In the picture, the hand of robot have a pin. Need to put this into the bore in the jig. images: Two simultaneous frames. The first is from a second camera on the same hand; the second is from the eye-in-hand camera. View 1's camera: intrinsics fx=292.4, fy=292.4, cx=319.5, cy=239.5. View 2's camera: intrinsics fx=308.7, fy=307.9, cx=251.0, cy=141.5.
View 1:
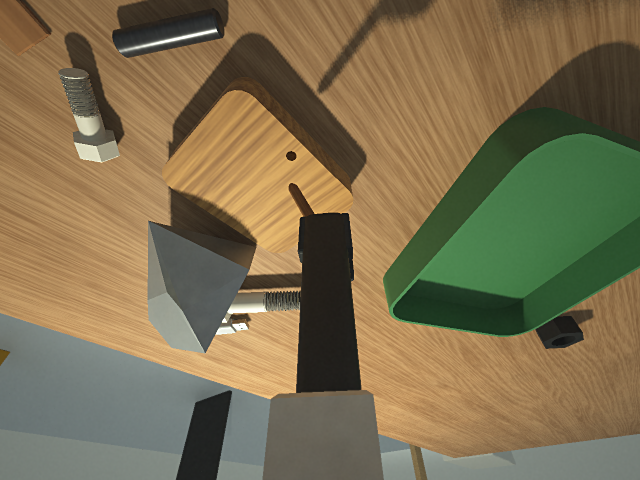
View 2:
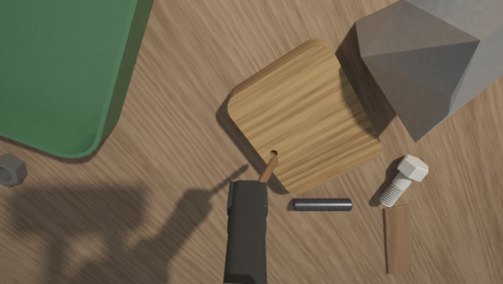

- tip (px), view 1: [291, 185]
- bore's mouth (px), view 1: [291, 156]
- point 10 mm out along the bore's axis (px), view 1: [290, 167]
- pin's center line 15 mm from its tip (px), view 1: [302, 203]
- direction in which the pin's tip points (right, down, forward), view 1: [-0.36, -0.63, 0.69]
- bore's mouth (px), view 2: [273, 153]
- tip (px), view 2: [276, 158]
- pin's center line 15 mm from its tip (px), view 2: [267, 173]
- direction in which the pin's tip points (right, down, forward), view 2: [0.37, -0.47, 0.80]
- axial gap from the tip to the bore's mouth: 14.5 mm
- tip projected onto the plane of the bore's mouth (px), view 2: [274, 144]
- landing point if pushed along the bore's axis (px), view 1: [292, 167]
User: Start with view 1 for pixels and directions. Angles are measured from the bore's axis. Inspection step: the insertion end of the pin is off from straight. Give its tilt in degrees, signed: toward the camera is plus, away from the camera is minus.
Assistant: -6°
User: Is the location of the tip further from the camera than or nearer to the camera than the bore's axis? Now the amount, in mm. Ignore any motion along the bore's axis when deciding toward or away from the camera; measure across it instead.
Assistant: further, 6.1 mm
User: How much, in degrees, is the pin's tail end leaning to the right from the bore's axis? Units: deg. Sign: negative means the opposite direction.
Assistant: +19
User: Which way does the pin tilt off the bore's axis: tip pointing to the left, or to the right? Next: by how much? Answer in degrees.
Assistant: left, 19°
